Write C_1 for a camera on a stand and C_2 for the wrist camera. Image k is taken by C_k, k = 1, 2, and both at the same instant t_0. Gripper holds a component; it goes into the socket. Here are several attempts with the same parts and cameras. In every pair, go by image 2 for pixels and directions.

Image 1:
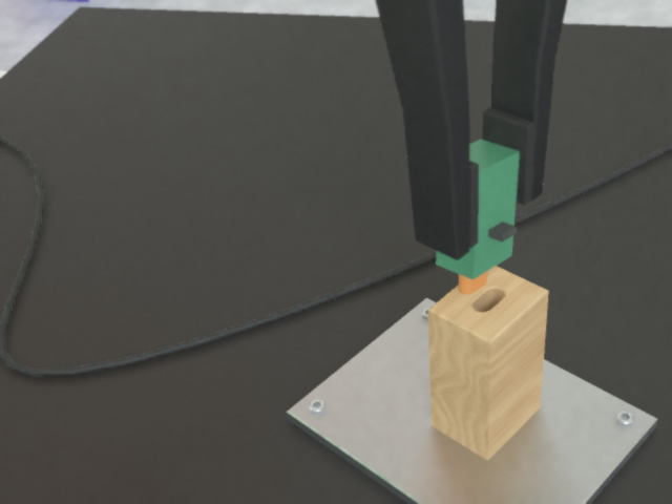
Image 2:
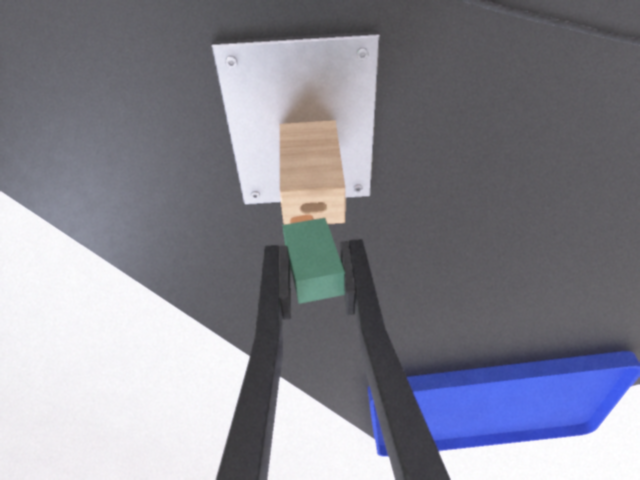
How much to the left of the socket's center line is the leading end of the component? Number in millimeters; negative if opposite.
4.2
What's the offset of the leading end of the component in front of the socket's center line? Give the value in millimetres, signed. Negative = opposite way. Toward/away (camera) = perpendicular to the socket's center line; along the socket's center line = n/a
1.0
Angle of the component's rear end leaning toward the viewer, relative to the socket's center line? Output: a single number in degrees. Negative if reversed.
3.9
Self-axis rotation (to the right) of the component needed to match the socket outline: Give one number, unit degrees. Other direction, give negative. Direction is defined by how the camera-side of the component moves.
0.0
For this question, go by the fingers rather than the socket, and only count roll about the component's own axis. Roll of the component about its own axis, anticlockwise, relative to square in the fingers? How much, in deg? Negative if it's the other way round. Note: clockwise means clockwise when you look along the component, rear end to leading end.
0.3

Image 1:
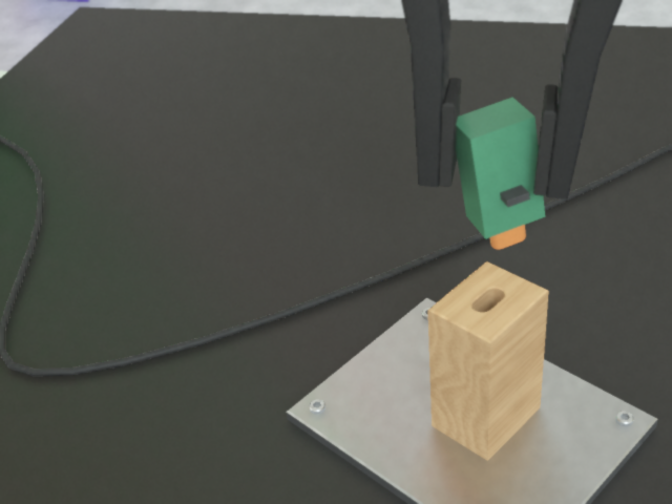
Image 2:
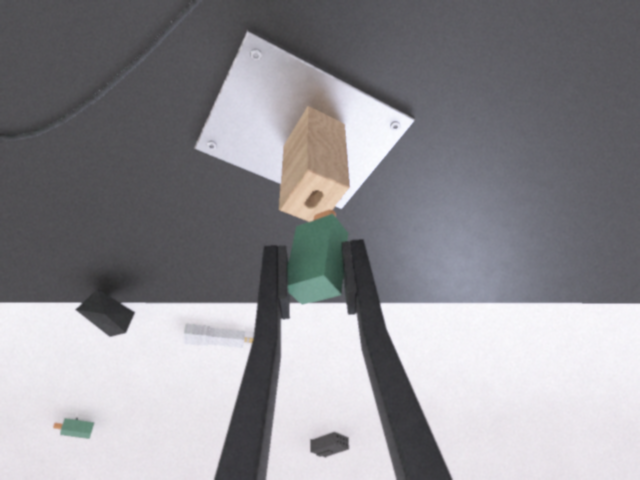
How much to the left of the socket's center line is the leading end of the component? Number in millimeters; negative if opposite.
-3.4
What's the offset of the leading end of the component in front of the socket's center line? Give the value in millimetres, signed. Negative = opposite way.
4.7
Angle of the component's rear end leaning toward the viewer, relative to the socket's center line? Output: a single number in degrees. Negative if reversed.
-0.4
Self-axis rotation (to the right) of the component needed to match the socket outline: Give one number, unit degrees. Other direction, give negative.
-28.5
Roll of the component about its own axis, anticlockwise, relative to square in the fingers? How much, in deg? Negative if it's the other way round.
30.1

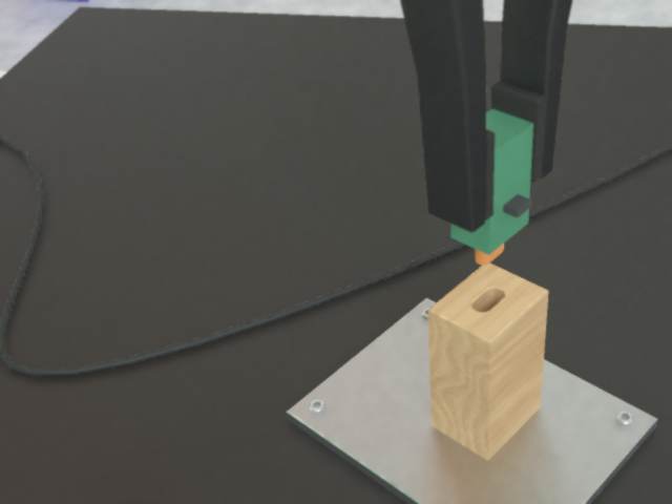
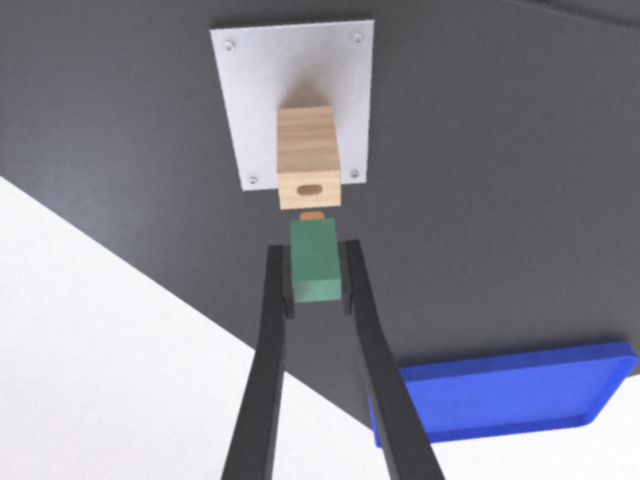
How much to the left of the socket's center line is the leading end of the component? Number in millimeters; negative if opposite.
0.0
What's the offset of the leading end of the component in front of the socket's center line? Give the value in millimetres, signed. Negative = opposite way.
0.0
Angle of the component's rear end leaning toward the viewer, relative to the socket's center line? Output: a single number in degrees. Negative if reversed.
0.0
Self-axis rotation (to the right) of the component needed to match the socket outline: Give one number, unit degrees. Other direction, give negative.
0.0
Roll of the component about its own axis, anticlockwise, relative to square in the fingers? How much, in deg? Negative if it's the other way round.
0.0

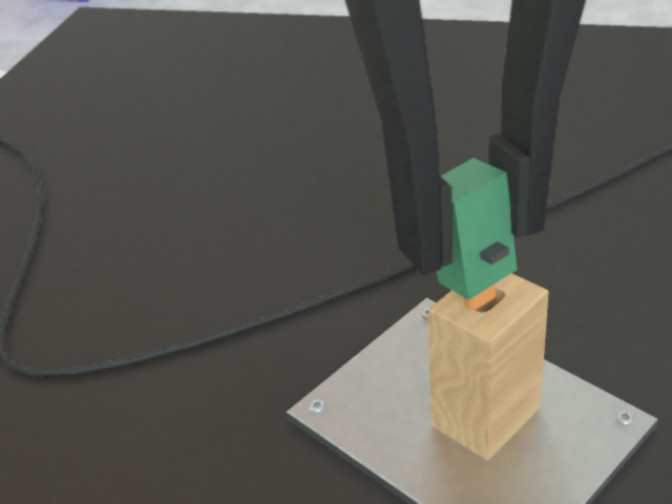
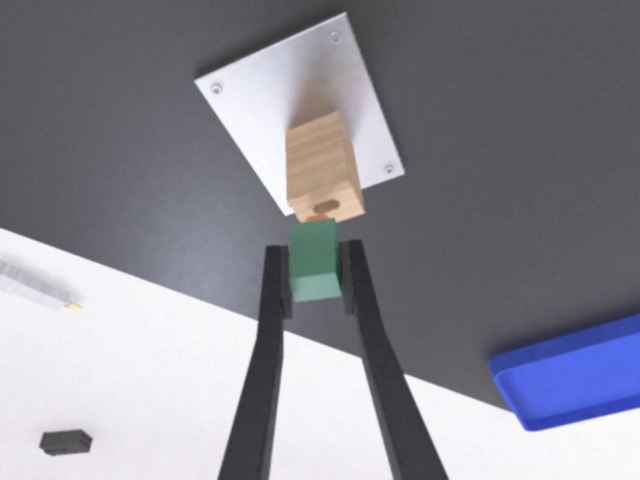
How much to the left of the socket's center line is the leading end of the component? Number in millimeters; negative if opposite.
3.4
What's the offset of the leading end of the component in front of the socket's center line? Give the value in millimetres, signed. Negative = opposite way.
-2.1
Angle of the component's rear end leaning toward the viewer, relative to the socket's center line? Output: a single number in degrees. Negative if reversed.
6.0
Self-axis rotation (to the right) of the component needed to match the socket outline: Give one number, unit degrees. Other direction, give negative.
-10.8
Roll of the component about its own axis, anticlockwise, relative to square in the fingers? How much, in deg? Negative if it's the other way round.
9.8

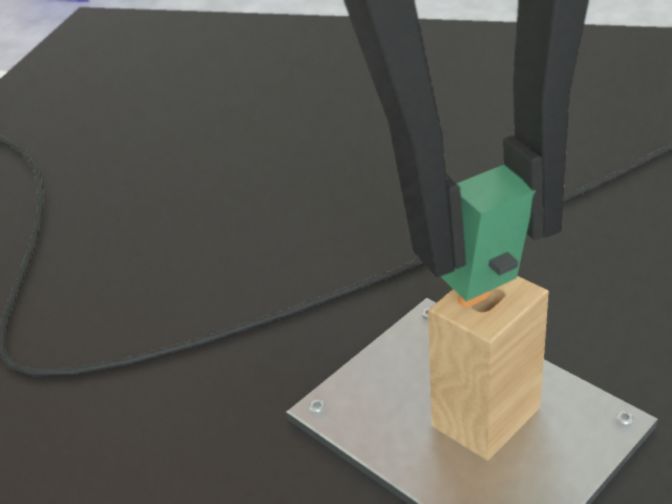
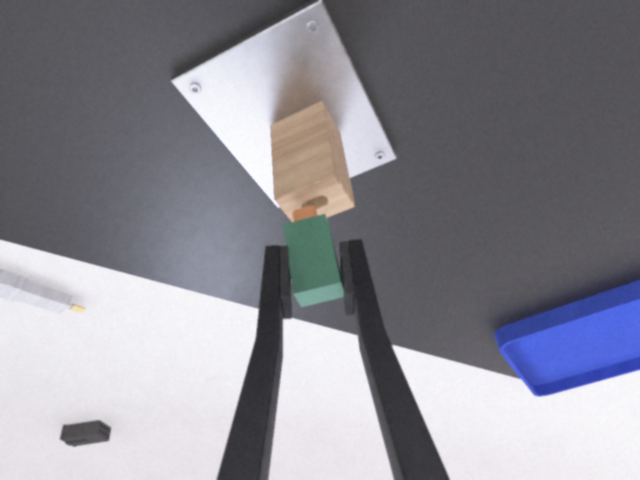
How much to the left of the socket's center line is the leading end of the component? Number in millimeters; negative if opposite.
3.8
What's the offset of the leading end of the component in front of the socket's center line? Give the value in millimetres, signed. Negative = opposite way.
-0.2
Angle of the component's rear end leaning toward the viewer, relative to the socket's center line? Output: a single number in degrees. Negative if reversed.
-6.8
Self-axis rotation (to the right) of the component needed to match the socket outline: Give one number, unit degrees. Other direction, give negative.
-14.0
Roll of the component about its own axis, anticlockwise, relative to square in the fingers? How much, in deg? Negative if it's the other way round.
9.6
